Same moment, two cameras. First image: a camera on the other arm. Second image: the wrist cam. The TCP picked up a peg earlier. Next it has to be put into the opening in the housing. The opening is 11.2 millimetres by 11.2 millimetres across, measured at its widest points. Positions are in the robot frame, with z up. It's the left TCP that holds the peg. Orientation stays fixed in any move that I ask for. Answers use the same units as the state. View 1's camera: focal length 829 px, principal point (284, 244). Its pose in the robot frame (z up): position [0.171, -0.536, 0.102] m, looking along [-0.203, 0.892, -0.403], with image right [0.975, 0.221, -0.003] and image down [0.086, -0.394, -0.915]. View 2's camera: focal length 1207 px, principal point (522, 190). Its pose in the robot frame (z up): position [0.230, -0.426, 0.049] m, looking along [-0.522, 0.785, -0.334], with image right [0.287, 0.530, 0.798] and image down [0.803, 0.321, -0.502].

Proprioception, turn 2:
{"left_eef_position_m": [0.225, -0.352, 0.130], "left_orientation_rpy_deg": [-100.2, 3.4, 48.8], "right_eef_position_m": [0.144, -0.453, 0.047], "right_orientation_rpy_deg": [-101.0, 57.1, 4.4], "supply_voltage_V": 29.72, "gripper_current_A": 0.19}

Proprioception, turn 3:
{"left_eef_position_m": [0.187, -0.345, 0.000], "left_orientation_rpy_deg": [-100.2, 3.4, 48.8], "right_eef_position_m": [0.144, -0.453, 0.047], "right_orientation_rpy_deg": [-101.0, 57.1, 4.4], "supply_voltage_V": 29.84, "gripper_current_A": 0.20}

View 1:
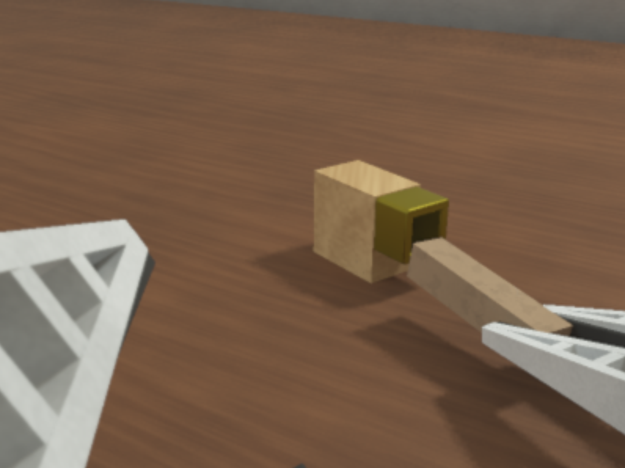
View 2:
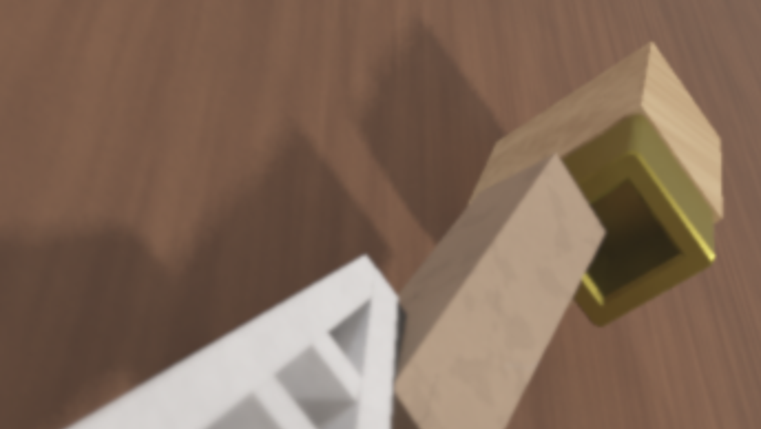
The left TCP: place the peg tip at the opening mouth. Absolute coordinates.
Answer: [0.187, -0.330, 0.001]

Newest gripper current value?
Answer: 0.20 A

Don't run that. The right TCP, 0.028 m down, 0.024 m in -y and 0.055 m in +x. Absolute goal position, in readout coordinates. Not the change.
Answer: [0.199, -0.477, 0.019]
